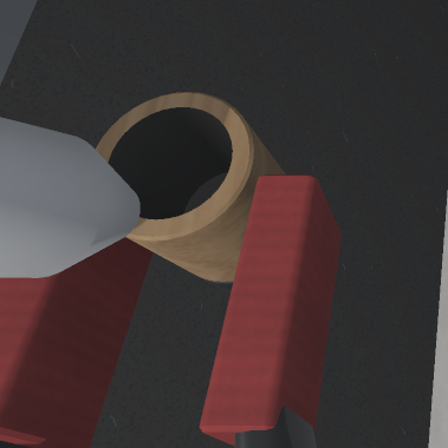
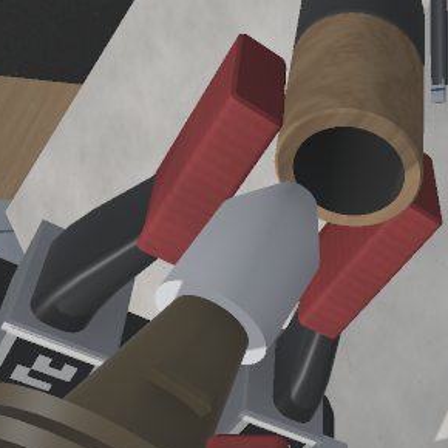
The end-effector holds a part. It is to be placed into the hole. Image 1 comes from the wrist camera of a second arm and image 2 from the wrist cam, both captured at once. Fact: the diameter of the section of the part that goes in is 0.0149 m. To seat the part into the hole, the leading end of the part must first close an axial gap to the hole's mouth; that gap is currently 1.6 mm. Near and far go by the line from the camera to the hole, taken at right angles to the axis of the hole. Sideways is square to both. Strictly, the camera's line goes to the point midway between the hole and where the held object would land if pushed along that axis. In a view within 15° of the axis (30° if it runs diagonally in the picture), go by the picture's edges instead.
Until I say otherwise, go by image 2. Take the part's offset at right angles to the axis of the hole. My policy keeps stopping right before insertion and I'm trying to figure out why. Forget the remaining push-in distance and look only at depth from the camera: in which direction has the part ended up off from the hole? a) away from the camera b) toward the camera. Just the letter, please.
a
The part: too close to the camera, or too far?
Too far
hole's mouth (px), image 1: [170, 160]
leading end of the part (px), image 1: [118, 213]
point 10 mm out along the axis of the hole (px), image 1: [128, 123]
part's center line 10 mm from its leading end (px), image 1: [35, 202]
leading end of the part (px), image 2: [296, 200]
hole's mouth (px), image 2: [349, 173]
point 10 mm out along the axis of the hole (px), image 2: [344, 225]
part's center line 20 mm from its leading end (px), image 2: [227, 301]
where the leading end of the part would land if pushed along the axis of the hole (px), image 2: [297, 192]
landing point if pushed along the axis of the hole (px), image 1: [125, 217]
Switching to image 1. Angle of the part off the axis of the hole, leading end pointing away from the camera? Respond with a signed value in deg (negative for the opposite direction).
-7
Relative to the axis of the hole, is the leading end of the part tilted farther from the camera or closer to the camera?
closer
